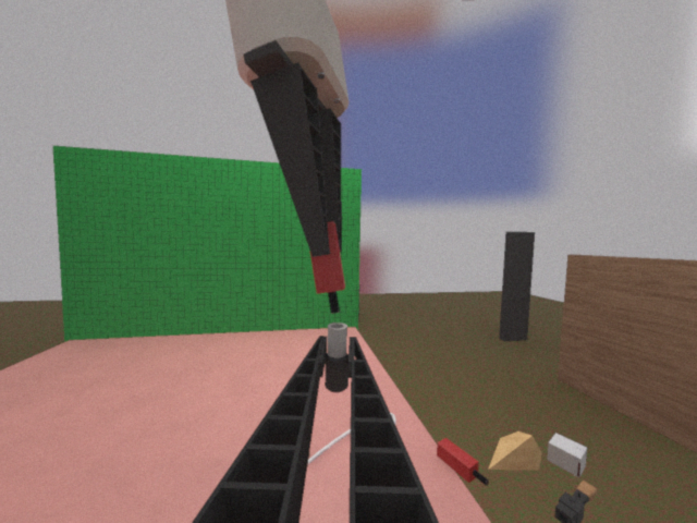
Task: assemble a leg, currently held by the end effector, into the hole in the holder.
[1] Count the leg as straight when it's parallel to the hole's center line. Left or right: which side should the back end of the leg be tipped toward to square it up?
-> Right
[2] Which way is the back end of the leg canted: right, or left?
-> It's canted left.
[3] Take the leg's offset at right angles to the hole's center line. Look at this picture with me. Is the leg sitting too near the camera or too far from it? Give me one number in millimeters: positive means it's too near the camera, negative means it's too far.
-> -30 mm
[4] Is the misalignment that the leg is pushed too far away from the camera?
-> Yes
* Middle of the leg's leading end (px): (335, 312)
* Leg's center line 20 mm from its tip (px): (331, 287)
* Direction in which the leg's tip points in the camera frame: [0.16, 0.99, 0.05]
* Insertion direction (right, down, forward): [-0.02, 1.00, 0.09]
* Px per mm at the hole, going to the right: 1.5
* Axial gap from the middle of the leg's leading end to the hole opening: 0.1 cm
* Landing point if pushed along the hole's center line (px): (335, 313)
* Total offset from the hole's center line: 3.0 cm
